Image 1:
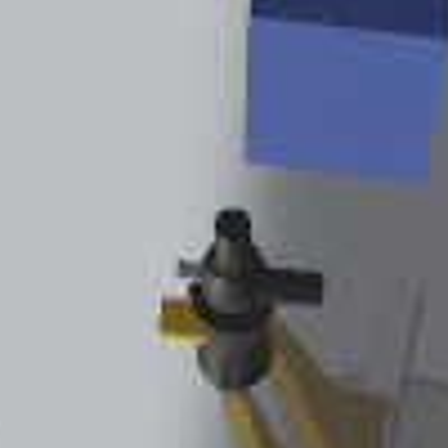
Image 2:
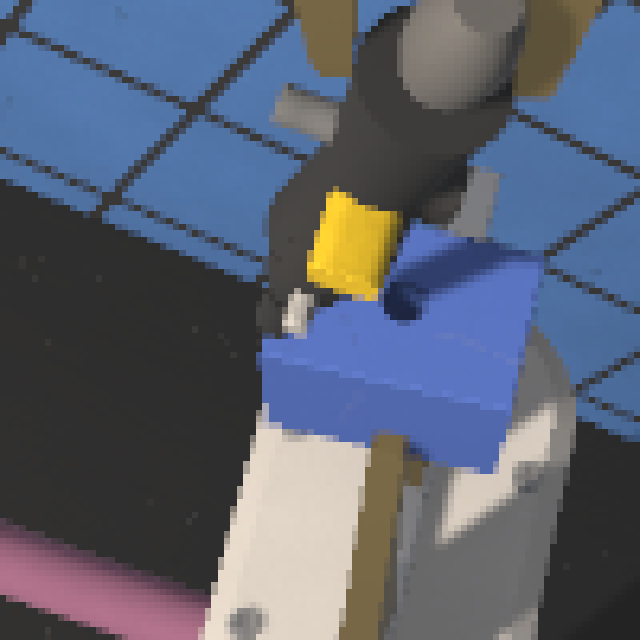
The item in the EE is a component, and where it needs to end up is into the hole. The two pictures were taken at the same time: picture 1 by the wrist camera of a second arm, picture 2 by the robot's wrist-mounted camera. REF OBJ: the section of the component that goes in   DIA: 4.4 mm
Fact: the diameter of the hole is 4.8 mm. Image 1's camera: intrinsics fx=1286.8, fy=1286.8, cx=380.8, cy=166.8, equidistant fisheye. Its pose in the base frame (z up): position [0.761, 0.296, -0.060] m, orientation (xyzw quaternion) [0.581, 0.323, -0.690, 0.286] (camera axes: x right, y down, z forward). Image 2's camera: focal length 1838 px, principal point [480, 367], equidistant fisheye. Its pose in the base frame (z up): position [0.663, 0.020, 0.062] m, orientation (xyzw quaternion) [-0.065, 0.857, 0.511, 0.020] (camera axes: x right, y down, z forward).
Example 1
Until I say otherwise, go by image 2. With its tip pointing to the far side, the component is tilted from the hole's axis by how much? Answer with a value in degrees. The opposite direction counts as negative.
4.3

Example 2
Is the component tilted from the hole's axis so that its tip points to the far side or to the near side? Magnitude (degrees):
4.3° to the far side

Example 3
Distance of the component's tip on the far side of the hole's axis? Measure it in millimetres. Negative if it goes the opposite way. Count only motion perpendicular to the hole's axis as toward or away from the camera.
-8.5

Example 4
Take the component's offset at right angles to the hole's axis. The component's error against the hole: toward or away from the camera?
Toward

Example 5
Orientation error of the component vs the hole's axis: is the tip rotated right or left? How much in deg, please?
13.1° left
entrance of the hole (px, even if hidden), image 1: [346, 78]
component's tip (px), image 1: [232, 224]
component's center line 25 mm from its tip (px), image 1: [233, 292]
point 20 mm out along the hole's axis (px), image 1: [333, 186]
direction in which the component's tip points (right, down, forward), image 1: [0.10, -0.40, -0.91]
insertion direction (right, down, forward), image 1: [0.10, -0.61, -0.79]
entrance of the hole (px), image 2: [404, 301]
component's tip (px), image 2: [276, 317]
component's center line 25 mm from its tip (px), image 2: [335, 229]
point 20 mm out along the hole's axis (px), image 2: [413, 220]
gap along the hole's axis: 14.8 mm
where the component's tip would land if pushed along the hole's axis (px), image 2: [279, 371]
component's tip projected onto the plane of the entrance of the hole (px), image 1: [233, 144]
